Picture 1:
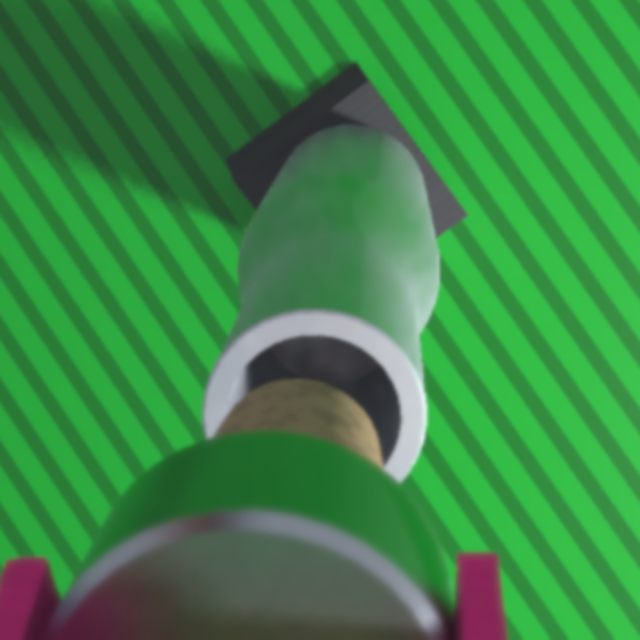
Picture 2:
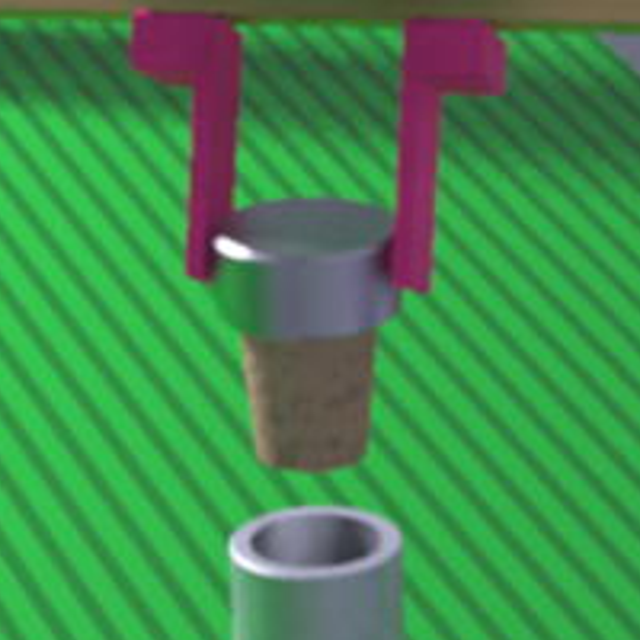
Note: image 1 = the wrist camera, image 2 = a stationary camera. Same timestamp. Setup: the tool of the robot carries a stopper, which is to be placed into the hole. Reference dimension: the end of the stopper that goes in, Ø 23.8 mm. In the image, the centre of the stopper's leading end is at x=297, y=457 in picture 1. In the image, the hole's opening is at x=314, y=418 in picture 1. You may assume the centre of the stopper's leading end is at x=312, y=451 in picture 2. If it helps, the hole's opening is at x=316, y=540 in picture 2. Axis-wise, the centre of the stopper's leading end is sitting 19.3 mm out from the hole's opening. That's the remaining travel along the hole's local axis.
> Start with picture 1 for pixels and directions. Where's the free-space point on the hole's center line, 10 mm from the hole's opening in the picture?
x=308, y=451

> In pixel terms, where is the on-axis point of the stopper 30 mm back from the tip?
x=265, y=615

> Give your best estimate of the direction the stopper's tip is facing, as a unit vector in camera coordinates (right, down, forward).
[-0.01, -0.16, 0.99]

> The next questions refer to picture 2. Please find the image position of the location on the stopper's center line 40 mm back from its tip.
x=306, y=239

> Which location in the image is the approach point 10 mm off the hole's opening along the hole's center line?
x=314, y=490

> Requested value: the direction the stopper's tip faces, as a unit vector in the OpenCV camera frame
[0.03, 0.91, 0.42]

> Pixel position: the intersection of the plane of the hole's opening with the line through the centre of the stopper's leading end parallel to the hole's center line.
x=315, y=549

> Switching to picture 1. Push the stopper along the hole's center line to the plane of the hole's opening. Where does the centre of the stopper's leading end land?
x=309, y=392

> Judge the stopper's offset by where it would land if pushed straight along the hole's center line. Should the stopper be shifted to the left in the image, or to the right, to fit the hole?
It should be shifted to the right.

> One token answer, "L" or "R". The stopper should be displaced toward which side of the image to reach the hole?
R

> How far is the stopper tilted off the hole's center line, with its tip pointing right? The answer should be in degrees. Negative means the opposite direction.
0

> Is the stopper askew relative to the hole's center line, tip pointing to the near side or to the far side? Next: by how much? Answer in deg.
0°

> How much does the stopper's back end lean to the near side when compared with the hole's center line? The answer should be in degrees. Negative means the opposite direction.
0

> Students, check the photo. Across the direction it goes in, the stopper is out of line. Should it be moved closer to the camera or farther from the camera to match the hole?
Farther
